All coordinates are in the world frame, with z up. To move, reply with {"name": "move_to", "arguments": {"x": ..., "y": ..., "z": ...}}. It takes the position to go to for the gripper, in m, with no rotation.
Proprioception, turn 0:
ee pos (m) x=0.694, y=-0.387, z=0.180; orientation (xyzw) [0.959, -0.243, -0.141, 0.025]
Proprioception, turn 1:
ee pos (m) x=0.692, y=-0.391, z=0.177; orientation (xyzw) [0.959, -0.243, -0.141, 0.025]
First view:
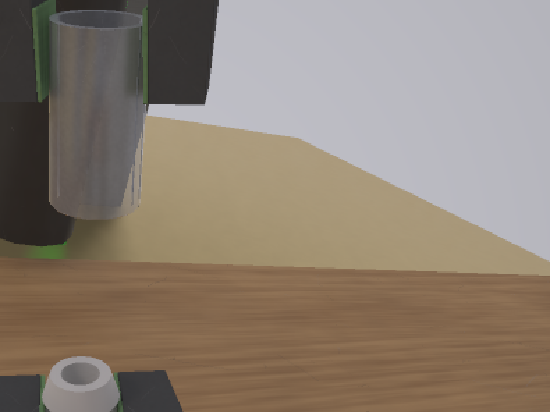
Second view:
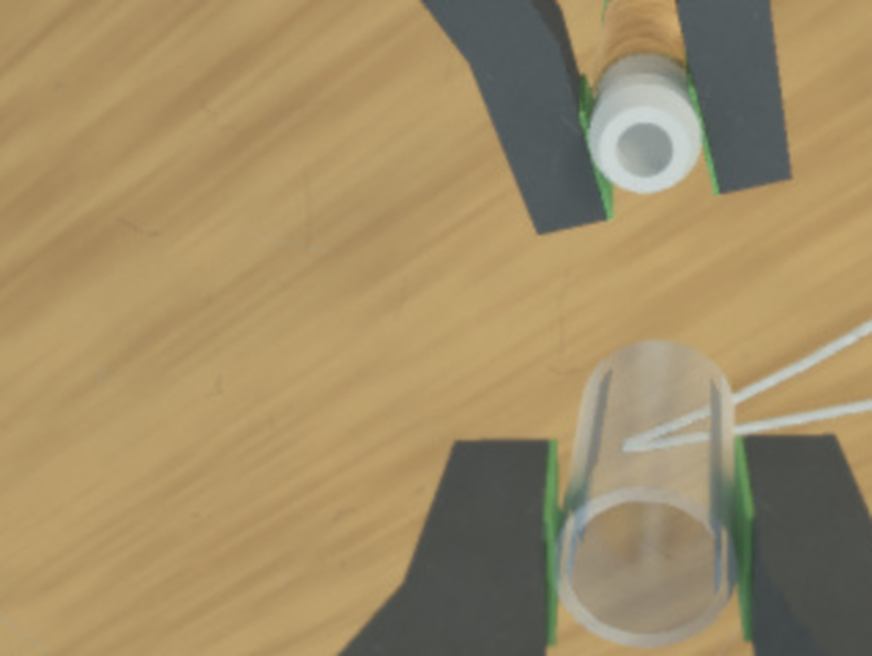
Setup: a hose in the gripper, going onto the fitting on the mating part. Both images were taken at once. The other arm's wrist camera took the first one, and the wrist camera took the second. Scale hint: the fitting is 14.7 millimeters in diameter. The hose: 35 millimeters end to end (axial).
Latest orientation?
[0.959, -0.243, -0.141, 0.025]
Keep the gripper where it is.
{"name": "move_to", "arguments": {"x": 0.692, "y": -0.391, "z": 0.177}}
